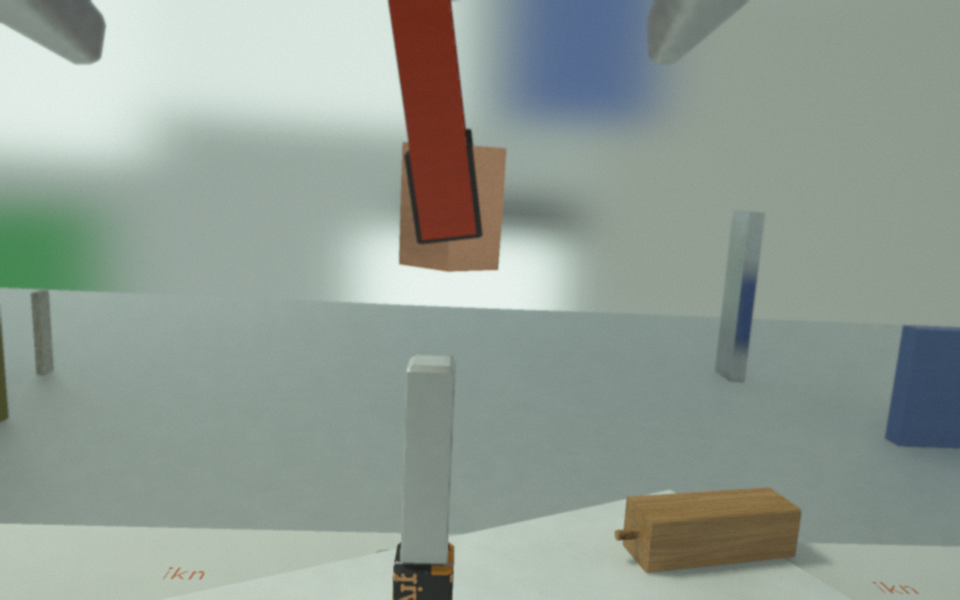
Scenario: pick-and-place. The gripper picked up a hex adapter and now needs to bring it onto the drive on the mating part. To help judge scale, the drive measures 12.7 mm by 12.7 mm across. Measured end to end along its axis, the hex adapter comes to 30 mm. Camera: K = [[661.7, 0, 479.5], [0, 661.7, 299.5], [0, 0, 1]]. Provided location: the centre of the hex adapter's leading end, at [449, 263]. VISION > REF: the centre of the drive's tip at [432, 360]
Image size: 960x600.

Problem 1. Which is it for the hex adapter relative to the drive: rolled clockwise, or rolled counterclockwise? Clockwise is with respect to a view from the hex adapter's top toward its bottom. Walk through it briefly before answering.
Across its bottom, its midline runs from [407, 257] to [495, 270]
Matched to the drive, that would run from [397, 261] to [501, 266]
So it's rolled about 31° clockwise
Final answer: clockwise

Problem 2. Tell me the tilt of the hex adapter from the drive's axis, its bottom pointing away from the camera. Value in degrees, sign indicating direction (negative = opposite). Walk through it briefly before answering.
If it were straight, the hex adapter would be seen about 83° from end-on
It's seen about 82° from end-on
Its top leans 83 - 82 = 1° closer to the camera, so its bottom points farther from the camera
Final answer: 1

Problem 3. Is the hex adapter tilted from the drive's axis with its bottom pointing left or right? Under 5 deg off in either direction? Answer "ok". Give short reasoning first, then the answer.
Bottom at [449, 263]
10 mm back along its center line: [451, 225]
If it were straight, that would be at [451, 225]
The difference has a component of 0.3 px right
At about 3.83 px/mm, that's 0.3 / 3.83 = 0.1 mm
Its top leans asin(0.1 / 10) = 1° that way, so its bottom points left
Final answer: ok

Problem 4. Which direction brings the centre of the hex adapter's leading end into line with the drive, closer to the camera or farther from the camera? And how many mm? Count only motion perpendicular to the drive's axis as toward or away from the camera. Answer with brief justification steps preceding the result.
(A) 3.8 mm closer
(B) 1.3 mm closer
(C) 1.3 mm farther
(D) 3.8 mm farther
Bottom at [449, 263], drive at [432, 360]
Gap along the axis ≈ 25.4 mm
Pushed straight on, it lands at [445, 357]
Its miss has a component of 3.7 px farther from the camera
Scale that way ≈ 0.97 px/mm
Offset = 3.7 / 0.97 = 3.8 mm
Final answer: A

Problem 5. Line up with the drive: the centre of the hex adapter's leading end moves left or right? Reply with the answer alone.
left
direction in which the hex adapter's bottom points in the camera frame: [-0.06, 0.98, 0.20]
